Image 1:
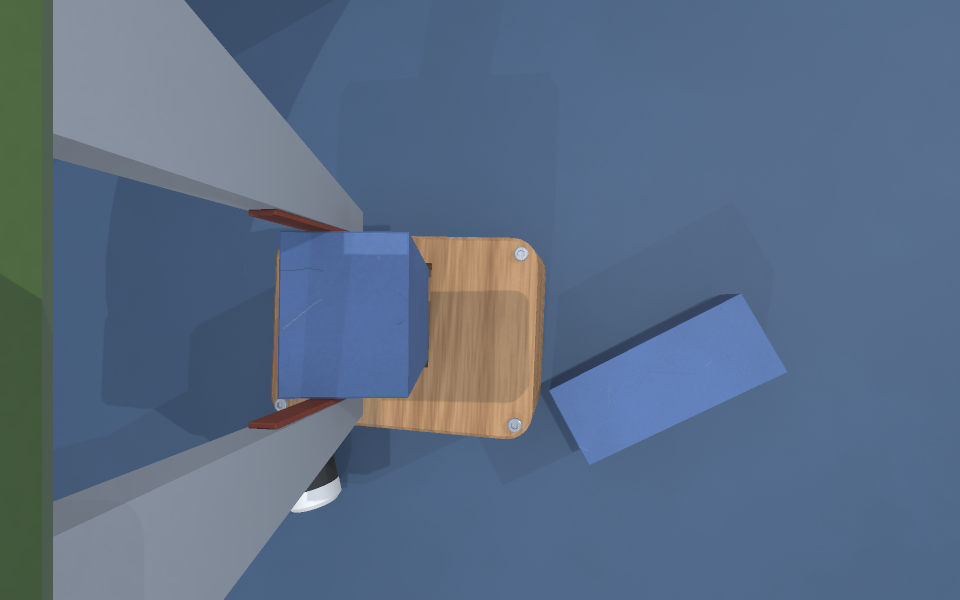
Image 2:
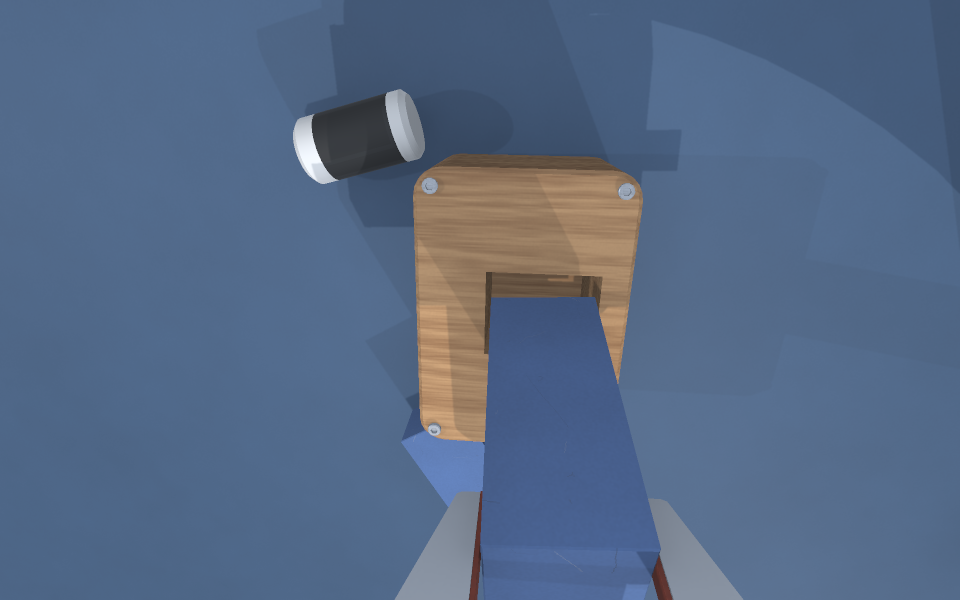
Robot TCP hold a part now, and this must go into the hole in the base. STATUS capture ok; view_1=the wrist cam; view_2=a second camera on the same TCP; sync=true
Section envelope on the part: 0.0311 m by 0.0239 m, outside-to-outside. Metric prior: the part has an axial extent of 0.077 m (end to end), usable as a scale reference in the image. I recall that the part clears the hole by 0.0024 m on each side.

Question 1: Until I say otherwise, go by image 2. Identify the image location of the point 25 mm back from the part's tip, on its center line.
[546, 384]
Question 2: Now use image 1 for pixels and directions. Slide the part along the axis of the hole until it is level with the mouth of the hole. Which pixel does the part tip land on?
[396, 313]
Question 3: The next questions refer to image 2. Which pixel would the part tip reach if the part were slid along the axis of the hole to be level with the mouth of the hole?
[540, 323]
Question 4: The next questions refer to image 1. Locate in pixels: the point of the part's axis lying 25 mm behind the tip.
[383, 313]
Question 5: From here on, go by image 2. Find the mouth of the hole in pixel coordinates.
[541, 316]
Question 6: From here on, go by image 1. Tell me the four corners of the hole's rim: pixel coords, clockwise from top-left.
[354, 261], [432, 263], [428, 367], [350, 362]
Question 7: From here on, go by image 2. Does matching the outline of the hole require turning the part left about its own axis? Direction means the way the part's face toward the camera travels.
no
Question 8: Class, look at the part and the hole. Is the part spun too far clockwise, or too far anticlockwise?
anticlockwise
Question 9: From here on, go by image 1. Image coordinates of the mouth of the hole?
[390, 313]
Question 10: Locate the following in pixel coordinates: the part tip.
[393, 313]
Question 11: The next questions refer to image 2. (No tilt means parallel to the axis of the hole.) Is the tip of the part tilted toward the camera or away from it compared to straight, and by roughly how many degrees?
Toward the camera, 14°
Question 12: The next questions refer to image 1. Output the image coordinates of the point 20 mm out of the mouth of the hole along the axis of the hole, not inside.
[366, 315]
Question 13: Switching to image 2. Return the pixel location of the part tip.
[541, 327]
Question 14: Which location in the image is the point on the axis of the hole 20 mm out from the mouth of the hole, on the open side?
[543, 344]
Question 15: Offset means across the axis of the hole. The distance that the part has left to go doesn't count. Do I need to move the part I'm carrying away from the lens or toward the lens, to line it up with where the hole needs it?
I need to move it toward the lens.
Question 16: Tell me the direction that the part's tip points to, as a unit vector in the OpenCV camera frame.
[0.04, -0.57, 0.82]
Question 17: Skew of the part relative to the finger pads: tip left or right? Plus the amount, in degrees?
2 deg left
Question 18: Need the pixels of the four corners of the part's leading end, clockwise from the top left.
[491, 296], [594, 296], [587, 356], [492, 356]
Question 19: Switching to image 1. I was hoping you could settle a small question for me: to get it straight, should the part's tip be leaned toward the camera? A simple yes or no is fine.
Yes
